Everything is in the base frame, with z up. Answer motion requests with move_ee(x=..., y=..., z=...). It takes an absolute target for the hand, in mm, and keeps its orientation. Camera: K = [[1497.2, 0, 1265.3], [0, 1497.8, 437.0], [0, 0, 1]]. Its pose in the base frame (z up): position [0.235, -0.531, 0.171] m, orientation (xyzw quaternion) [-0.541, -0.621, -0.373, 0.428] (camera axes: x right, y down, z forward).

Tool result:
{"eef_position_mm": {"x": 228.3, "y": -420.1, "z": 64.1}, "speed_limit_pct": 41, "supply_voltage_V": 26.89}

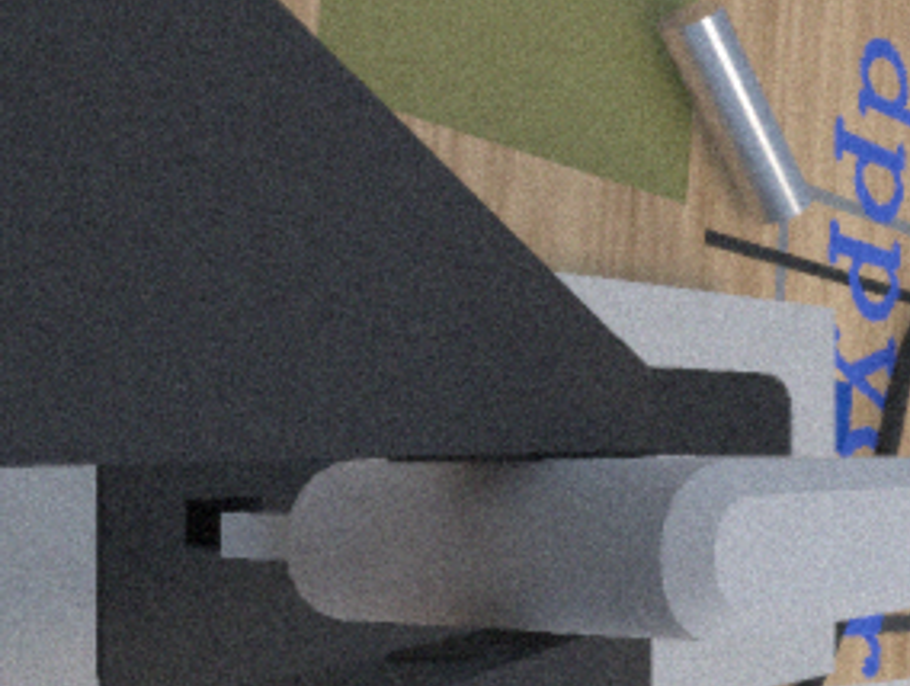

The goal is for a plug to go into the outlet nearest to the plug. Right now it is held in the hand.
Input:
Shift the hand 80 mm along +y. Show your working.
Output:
Now at {"x": 228.3, "y": -420.1, "z": 64.1}
Move by {"x": 0.0, "y": 80.0, "z": 0.0}
x: 228.3 + 0.0 = 228.3
y: -420.1 + 80.0 = -340.1
z: 64.1 + 0.0 = 64.1
Answer: move_ee(x=228.3, y=-340.1, z=64.1)
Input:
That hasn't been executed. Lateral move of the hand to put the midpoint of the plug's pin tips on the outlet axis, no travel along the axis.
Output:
move_ee(x=227.2, y=-412.8, z=64.1)
